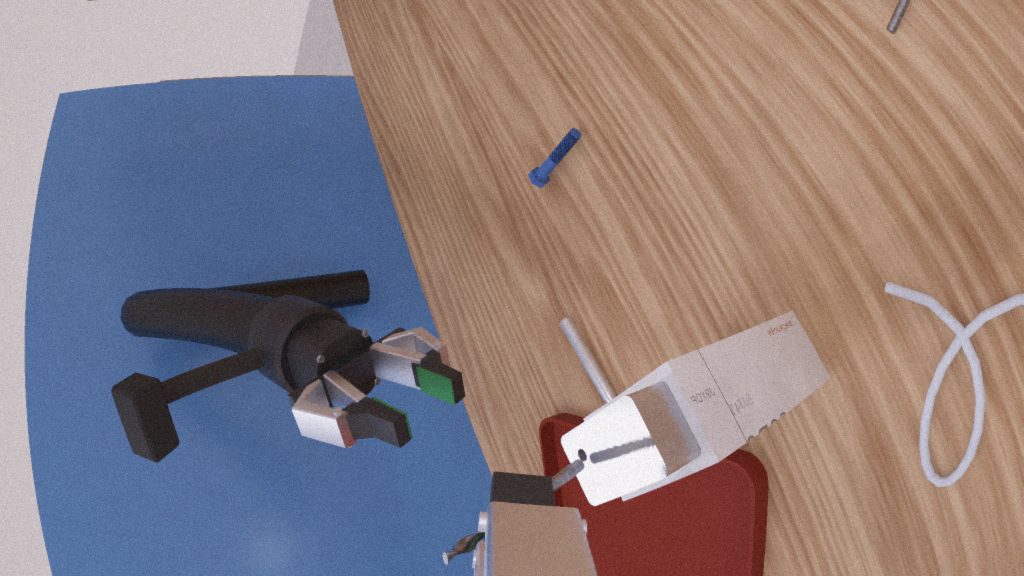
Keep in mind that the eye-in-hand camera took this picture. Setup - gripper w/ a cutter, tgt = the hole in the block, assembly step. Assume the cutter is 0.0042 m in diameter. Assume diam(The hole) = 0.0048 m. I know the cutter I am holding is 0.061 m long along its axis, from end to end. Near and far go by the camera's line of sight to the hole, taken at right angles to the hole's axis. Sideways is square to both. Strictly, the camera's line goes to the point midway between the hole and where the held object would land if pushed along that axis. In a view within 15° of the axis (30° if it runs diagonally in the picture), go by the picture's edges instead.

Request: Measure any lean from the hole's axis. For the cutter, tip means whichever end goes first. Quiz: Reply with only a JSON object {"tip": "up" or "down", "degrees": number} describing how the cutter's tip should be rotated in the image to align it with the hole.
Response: {"tip": "down", "degrees": 9}
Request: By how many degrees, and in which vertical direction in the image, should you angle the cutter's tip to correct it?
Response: 9° down
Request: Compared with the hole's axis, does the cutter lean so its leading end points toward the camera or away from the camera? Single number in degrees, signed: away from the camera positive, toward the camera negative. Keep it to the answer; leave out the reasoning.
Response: 13
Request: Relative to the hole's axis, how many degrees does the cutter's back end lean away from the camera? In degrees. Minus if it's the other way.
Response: -13
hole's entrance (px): [582, 455]
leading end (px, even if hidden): [580, 464]
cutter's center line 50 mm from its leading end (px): [475, 538]
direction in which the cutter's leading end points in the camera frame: [0.64, -0.15, 0.75]
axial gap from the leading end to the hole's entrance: 3 mm
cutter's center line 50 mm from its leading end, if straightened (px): [445, 518]
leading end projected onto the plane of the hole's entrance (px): [586, 461]
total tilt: 15 deg
